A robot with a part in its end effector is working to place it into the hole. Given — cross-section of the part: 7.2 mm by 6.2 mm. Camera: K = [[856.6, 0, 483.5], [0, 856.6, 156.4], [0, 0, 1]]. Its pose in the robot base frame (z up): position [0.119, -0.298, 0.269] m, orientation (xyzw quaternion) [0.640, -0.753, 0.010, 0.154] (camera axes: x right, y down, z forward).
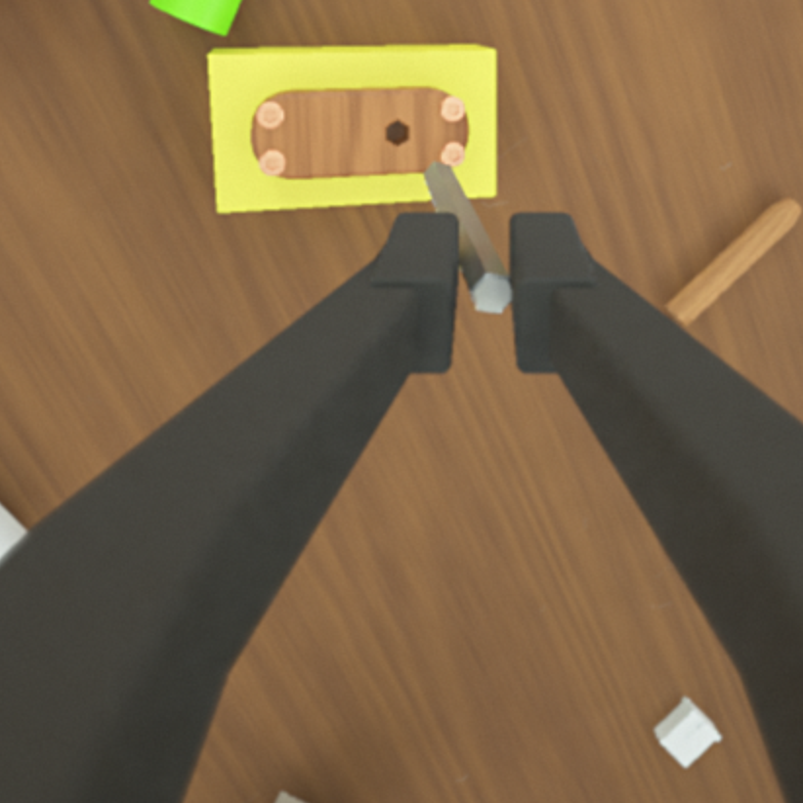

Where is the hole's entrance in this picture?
(398, 133)
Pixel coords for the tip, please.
(438, 176)
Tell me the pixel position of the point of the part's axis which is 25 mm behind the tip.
(457, 217)
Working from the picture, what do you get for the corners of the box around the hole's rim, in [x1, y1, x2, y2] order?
[386, 121, 409, 146]
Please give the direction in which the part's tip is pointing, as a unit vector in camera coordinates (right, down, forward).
[-0.19, -0.28, 0.94]
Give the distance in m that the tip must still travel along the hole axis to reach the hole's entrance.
Hard to tell from nearly end-on: roughly 0.0540 to 0.0790 m. A side view would settle it.
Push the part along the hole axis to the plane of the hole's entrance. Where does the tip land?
(398, 133)
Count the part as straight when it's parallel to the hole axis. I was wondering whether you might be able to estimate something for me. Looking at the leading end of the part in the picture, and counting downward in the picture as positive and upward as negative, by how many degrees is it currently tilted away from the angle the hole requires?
-6°
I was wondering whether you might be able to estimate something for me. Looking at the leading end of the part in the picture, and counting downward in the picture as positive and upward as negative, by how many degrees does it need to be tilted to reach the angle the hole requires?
+6°
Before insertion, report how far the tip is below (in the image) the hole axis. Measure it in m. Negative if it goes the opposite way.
0.0000
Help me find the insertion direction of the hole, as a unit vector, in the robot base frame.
[0.00, 0.00, -1.00]
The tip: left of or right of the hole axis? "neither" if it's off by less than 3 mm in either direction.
neither
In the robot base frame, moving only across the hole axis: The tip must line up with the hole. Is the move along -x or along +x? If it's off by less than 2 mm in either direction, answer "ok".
ok
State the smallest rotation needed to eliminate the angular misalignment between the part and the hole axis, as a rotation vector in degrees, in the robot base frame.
[4, 5, 0]
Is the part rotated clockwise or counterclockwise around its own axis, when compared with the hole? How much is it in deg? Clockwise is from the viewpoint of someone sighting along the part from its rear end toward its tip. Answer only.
17° counterclockwise
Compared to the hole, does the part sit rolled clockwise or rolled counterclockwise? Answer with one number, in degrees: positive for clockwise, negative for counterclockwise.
-17
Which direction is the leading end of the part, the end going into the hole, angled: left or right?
right
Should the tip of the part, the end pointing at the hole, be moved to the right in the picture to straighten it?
No
